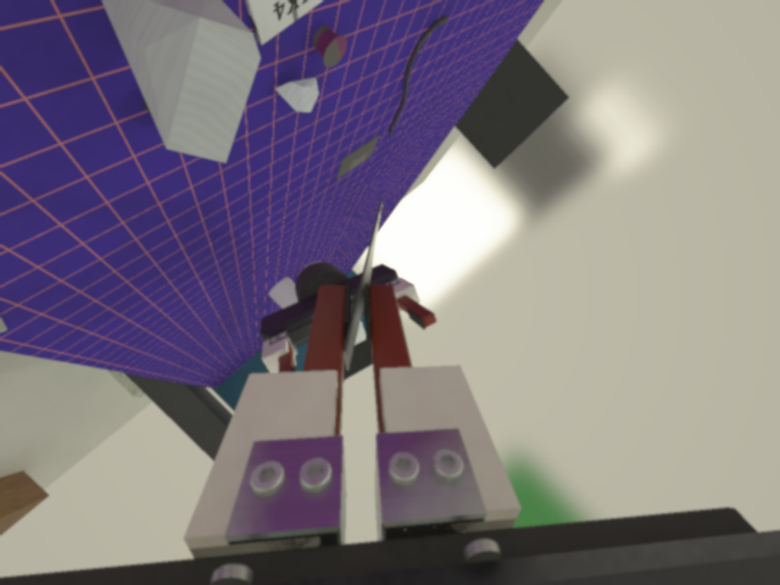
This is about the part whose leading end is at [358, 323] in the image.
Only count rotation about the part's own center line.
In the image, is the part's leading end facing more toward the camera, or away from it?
Away
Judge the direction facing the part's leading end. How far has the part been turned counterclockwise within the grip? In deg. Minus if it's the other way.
+14
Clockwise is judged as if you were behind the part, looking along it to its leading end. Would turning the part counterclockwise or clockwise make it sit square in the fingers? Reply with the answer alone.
Counterclockwise
